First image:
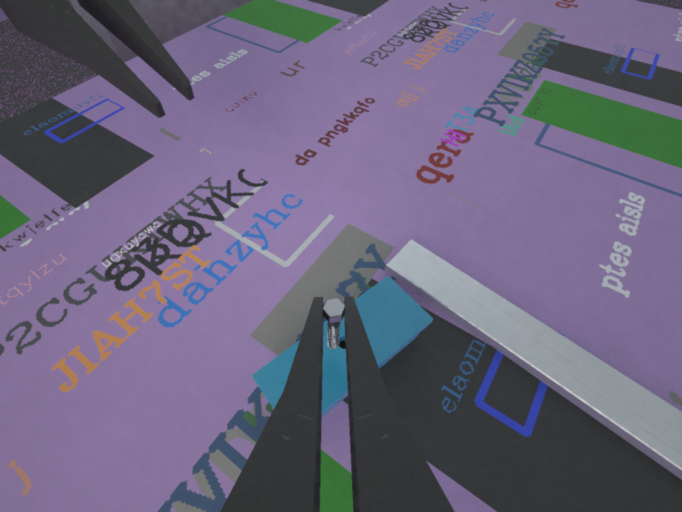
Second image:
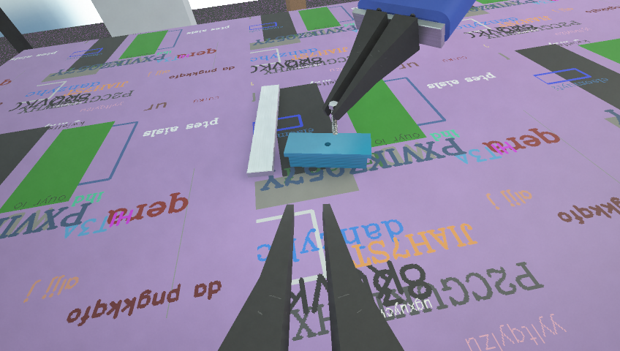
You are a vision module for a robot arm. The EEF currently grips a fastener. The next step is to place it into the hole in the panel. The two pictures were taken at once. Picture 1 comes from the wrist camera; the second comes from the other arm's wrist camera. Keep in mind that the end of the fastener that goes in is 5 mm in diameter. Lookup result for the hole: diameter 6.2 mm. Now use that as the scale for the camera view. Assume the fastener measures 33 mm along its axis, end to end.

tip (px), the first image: (333, 344)
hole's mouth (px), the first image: (344, 342)
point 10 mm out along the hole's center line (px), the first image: (344, 334)
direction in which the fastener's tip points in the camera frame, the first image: [-0.02, 0.59, 0.81]
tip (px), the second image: (335, 133)
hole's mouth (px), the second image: (327, 144)
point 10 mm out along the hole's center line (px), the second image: (327, 136)
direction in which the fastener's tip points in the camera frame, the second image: [0.11, 0.69, 0.72]
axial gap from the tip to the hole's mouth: 12.3 mm
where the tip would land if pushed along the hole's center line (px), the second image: (335, 143)
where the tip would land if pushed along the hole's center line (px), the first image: (333, 354)
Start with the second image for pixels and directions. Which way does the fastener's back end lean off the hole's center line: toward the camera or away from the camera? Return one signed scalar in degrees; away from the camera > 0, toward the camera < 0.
0
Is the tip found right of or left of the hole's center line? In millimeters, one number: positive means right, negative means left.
+7.6
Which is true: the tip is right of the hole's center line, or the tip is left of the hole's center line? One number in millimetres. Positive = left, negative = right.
-7.6
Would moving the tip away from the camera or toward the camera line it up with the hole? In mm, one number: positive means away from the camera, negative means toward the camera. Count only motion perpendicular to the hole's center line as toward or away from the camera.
-0.5
